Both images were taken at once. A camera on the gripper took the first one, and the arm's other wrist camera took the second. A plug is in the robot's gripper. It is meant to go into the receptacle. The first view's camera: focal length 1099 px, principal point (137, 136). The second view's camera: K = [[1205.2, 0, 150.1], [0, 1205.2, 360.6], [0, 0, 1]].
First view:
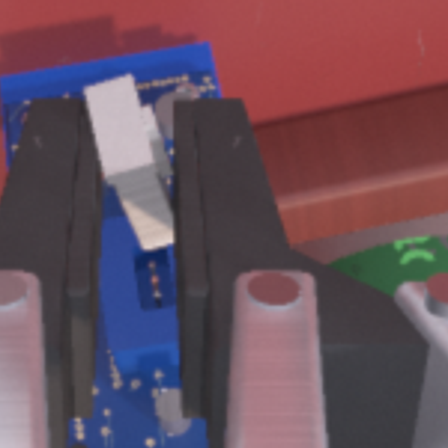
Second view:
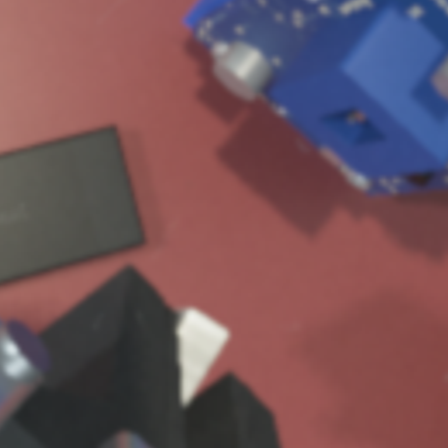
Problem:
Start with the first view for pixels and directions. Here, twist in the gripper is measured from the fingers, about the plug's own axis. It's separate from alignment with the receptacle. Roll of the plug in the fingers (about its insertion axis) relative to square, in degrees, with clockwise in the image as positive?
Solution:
-12°

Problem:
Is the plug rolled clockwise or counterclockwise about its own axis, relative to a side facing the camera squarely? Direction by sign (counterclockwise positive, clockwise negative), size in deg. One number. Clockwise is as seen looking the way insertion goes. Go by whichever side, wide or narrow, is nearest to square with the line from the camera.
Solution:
-7

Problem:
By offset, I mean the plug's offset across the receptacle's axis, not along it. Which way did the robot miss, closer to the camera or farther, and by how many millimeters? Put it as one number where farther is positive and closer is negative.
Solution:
-4 mm

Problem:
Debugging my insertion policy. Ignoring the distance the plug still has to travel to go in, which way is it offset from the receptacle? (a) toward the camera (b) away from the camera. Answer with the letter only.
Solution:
a

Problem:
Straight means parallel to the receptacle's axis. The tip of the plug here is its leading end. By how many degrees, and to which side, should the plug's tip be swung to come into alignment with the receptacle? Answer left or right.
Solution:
6 degrees, left

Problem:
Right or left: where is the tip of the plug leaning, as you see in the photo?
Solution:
right

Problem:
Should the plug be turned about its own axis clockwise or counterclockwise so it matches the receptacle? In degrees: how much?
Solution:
clockwise, 4 degrees

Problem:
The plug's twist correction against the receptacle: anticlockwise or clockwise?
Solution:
The twist correction is clockwise.

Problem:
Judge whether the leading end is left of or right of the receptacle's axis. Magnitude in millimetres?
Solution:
right, 2 mm

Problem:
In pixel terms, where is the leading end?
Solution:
(154, 210)

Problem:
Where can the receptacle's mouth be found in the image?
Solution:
(153, 275)

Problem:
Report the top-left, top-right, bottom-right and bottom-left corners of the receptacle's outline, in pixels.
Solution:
(131, 246), (165, 241), (176, 305), (141, 311)

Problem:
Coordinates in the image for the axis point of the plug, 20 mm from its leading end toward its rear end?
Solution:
(120, 129)

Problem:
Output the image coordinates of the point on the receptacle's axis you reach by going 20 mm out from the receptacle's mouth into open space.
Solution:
(141, 214)

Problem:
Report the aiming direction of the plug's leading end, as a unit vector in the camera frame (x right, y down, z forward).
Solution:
[0.20, 0.51, 0.84]

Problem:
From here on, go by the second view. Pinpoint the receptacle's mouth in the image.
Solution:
(351, 128)

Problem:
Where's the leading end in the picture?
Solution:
(199, 319)

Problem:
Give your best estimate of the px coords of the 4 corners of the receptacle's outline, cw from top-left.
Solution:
(316, 117), (355, 107), (389, 139), (348, 147)

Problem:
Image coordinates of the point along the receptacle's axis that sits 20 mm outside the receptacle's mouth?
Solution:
(246, 265)

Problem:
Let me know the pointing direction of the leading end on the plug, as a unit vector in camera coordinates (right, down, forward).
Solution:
[0.52, -0.85, 0.06]

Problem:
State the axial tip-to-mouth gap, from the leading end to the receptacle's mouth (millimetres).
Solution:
29 mm

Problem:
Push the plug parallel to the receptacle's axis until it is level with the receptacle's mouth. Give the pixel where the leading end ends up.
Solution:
(356, 113)

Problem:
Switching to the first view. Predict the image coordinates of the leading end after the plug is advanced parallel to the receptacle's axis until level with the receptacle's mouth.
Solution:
(170, 300)

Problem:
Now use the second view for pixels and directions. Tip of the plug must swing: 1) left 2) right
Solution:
2

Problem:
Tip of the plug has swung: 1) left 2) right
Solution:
1
